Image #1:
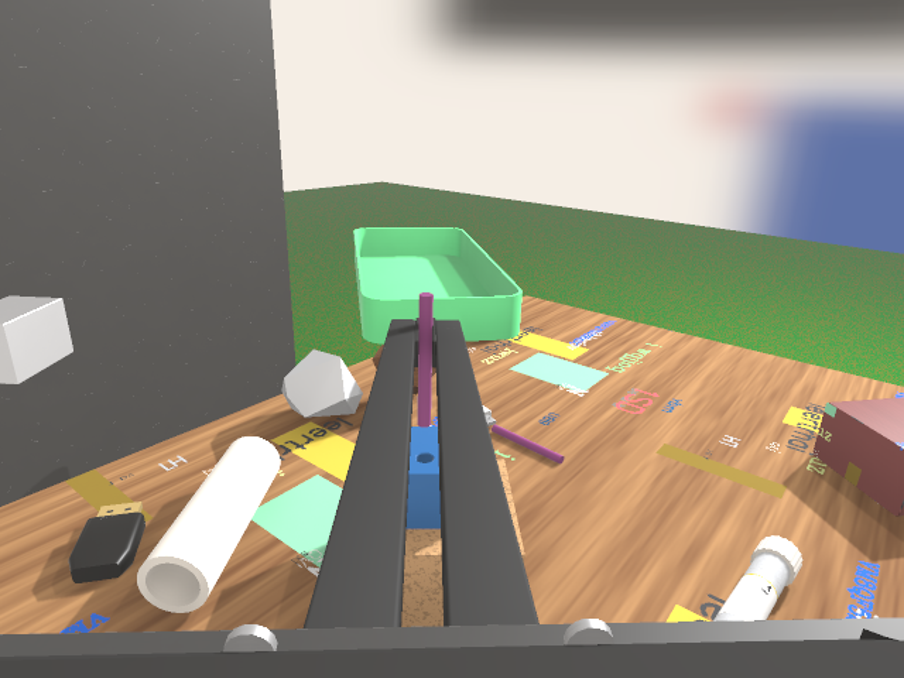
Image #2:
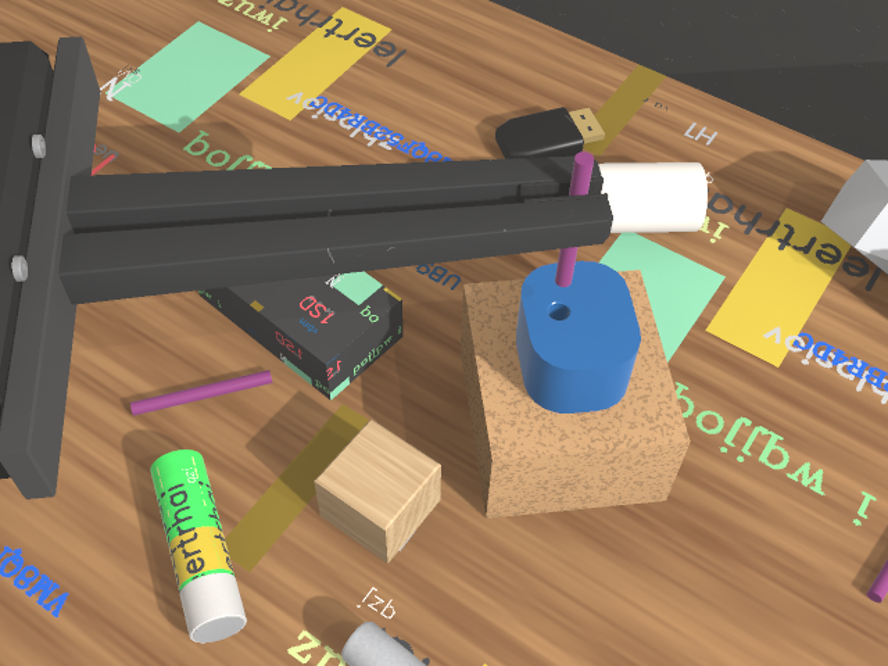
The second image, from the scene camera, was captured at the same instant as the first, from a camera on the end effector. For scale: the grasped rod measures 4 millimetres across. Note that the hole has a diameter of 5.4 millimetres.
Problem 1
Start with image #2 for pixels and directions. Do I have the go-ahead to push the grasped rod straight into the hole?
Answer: Yes. It's lined up and straight, so guide it straight in.
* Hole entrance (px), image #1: (424, 457)
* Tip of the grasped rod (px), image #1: (424, 424)
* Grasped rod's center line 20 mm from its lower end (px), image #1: (425, 363)
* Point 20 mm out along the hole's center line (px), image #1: (425, 399)
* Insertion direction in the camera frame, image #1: [-0.03, 0.93, 0.35]
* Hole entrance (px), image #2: (558, 311)
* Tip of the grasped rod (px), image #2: (563, 280)
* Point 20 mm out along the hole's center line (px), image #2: (567, 259)
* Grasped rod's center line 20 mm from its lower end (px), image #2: (572, 225)
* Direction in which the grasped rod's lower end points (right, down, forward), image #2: [-0.01, 0.58, 0.81]
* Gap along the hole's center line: 11.8 mm
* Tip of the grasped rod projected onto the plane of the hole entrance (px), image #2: (558, 310)
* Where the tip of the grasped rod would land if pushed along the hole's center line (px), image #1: (423, 457)
